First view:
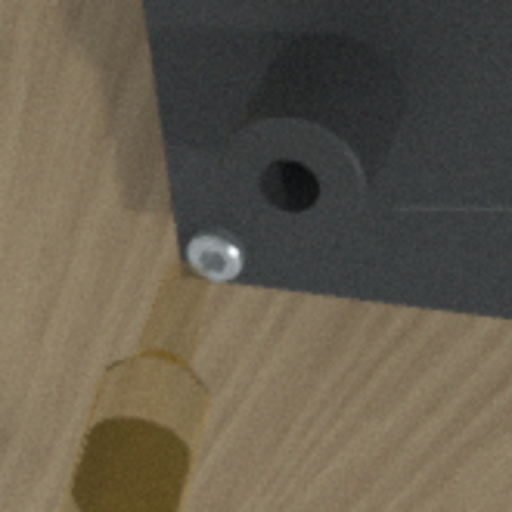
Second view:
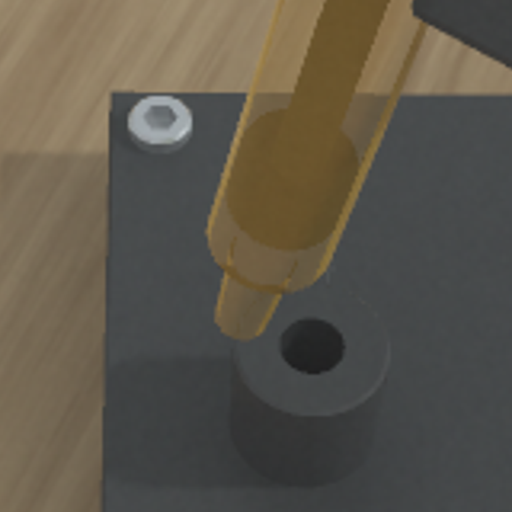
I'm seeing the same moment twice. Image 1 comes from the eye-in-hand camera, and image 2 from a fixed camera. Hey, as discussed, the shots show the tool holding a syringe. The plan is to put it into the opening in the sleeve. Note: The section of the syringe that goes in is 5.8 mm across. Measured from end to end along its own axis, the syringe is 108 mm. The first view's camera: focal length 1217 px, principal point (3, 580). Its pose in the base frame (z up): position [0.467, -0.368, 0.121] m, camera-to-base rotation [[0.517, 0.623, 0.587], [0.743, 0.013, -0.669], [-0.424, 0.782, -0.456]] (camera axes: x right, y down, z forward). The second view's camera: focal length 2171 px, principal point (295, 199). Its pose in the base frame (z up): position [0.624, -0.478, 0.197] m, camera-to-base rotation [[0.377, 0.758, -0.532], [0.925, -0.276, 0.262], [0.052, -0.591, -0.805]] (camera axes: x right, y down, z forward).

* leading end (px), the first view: (187, 278)
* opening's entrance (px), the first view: (289, 186)
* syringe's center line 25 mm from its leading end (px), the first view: (127, 488)
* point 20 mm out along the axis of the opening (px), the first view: (218, 327)
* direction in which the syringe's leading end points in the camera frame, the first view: [0.28, -0.86, 0.43]
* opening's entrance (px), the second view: (312, 345)
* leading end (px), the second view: (241, 316)
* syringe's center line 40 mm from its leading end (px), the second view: (333, 65)
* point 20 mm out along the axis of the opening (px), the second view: (325, 221)
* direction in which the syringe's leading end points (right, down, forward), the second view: [-0.19, 0.50, 0.84]
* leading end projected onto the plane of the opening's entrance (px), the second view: (237, 378)
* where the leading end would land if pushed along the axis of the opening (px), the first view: (223, 209)

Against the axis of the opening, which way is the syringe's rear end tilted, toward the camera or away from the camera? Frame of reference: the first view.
away

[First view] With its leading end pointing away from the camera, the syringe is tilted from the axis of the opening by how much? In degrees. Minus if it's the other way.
-1.7

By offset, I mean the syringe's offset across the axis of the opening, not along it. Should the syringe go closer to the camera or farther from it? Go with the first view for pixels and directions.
Closer

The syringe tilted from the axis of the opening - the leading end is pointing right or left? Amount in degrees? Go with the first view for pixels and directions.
left, 9.4°

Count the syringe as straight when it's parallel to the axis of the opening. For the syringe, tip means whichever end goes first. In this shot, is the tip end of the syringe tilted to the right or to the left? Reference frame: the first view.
It's tilted to the left.
